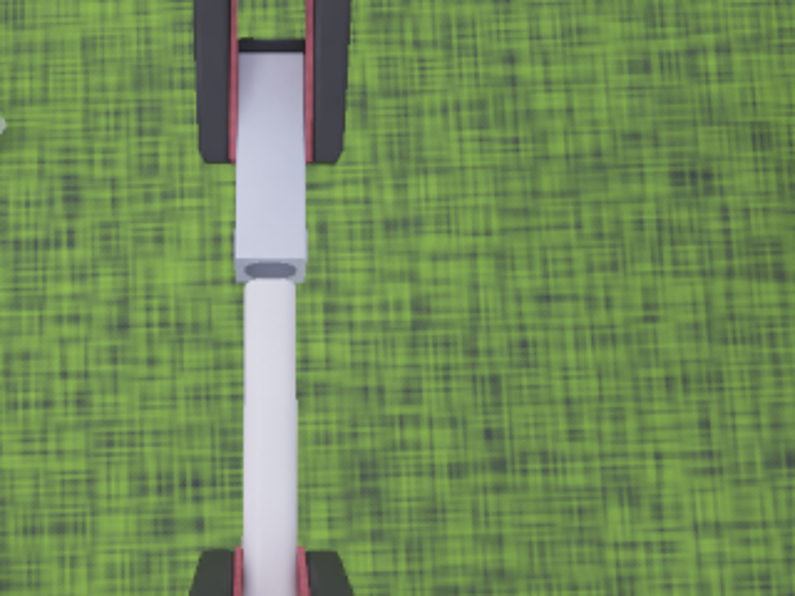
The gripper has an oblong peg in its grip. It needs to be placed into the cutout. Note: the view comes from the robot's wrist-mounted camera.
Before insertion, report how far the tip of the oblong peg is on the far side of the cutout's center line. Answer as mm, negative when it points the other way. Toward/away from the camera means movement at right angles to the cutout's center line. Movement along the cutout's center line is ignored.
0.0
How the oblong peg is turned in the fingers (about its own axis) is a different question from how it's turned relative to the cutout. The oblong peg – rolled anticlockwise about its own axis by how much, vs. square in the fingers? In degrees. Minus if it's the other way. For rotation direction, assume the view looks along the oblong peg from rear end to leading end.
0.0
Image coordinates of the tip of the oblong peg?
[270, 286]
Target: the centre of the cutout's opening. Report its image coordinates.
[270, 270]
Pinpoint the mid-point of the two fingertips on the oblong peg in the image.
[269, 565]
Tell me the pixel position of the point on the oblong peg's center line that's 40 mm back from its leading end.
[269, 559]
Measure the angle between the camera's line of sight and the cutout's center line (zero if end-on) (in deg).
64.0°
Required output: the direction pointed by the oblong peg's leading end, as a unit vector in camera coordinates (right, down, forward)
[0.01, -0.95, 0.30]
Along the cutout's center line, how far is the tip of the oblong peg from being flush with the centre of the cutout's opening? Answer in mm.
2.6 mm
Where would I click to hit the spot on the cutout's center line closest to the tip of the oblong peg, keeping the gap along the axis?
[270, 286]
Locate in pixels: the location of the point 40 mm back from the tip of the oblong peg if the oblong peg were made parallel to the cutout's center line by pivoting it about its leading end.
[269, 559]
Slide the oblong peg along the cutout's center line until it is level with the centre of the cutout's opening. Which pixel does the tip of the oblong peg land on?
[270, 270]
